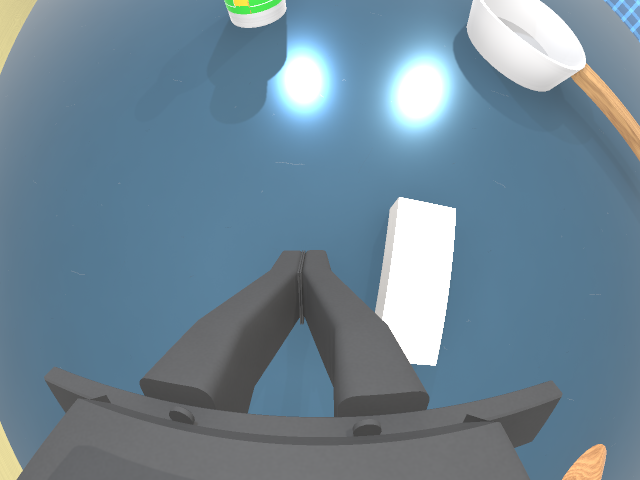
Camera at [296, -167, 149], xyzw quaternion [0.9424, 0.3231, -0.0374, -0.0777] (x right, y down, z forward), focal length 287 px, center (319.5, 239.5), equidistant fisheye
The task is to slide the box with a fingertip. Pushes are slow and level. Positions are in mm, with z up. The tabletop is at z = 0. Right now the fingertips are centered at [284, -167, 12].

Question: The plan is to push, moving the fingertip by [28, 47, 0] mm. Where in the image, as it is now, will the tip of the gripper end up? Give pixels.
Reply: [406, 232]

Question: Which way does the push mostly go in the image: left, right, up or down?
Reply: right

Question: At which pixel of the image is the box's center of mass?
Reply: [413, 282]

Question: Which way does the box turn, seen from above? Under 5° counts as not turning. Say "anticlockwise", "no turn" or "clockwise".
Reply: clockwise
